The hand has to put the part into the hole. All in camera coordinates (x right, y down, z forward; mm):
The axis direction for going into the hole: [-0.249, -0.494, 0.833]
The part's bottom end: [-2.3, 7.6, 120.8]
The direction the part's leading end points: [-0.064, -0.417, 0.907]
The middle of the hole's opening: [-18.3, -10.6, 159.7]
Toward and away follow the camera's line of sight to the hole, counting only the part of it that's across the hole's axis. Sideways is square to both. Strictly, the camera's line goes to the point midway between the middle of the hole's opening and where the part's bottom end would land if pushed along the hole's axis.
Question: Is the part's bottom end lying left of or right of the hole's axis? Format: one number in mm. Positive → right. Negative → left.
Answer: 6
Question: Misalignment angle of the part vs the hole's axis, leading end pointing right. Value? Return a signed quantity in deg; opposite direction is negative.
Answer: 8.6
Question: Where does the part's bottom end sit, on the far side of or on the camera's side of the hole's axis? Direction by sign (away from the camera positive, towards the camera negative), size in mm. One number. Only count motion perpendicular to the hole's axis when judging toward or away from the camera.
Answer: -3
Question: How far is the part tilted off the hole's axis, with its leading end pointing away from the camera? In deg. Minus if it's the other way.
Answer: 8.7
